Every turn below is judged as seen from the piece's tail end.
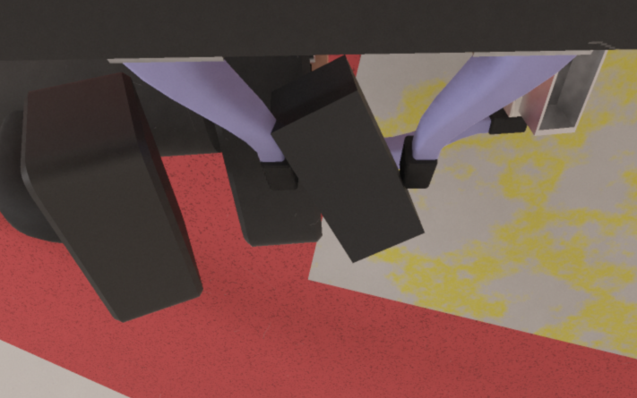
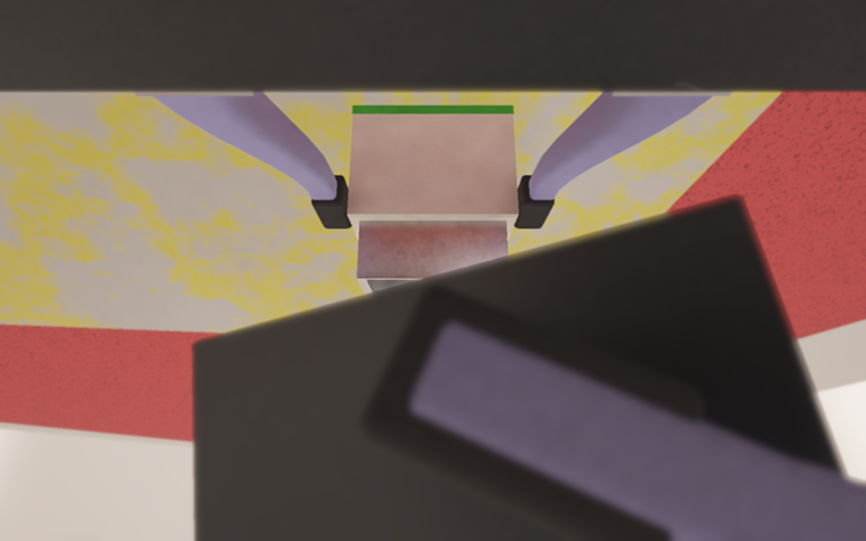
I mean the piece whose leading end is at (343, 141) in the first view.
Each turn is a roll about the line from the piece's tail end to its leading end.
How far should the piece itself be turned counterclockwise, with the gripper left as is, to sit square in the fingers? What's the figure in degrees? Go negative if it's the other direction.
-24.1
